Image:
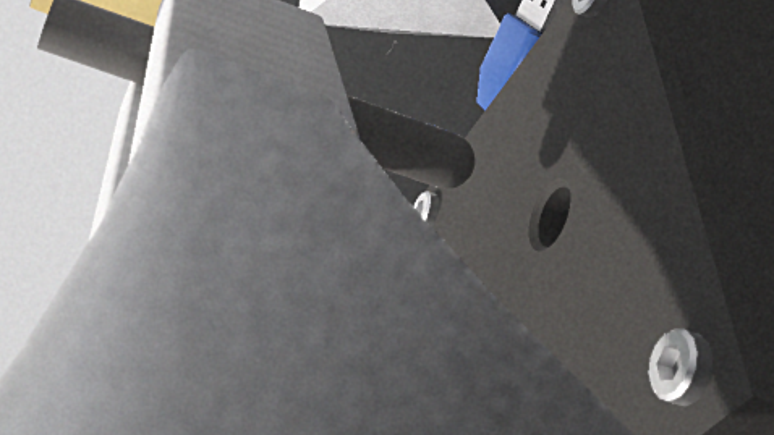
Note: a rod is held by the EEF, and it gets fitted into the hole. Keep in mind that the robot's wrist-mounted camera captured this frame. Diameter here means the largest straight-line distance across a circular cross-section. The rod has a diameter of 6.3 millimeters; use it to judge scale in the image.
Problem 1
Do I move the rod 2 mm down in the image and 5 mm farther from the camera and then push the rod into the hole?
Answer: No. That move goes the wrong way. Move the rod 2 mm down in the image and 5 mm closer to the camera. Then guide it straight in.

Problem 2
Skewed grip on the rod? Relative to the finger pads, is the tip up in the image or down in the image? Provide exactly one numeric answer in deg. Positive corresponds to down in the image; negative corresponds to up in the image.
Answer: -0.6
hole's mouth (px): x=549, y=214
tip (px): x=471, y=169
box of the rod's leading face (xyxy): [465, 156, 477, 181]
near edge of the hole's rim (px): x=563, y=219
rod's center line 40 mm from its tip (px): x=128, y=48
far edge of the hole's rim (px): x=535, y=209
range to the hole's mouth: 11.9 cm
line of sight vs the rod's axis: 68.9 deg
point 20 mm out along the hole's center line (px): x=377, y=152

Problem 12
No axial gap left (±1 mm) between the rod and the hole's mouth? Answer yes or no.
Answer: no
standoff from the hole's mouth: 8 mm
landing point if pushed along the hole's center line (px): x=534, y=192
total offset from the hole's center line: 5 mm
